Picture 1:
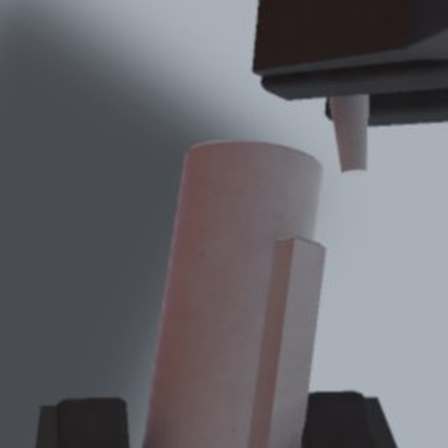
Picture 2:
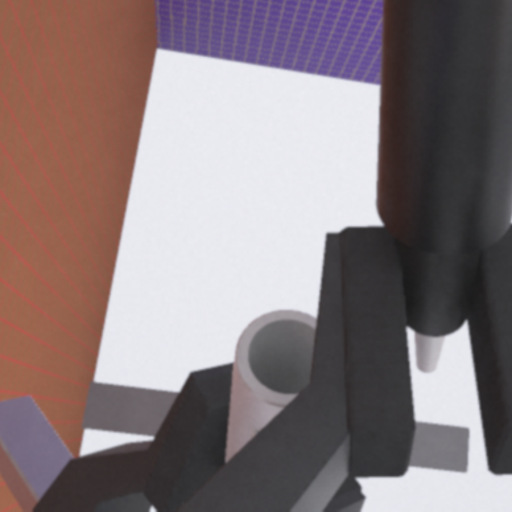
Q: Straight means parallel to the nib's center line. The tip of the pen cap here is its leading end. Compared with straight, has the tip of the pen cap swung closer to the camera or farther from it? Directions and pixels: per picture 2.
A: closer
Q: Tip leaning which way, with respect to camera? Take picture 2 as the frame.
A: Toward the camera.
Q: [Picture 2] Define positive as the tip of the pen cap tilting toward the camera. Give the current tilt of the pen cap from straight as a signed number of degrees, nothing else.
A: 8
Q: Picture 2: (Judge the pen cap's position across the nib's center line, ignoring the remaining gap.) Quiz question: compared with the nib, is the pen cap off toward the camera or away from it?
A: Away from it
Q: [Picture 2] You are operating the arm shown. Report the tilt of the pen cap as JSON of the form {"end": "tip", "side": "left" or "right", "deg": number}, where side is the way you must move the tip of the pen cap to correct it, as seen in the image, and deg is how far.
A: {"end": "tip", "side": "left", "deg": 8}
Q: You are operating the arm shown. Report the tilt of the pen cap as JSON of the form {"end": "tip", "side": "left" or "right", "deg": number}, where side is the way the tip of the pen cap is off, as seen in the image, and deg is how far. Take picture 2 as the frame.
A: {"end": "tip", "side": "right", "deg": 8}
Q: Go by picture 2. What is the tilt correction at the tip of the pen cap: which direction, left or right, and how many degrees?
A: Left, 8°
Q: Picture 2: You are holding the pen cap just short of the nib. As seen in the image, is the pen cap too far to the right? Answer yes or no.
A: No
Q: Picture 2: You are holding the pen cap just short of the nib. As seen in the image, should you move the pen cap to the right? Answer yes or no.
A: Yes
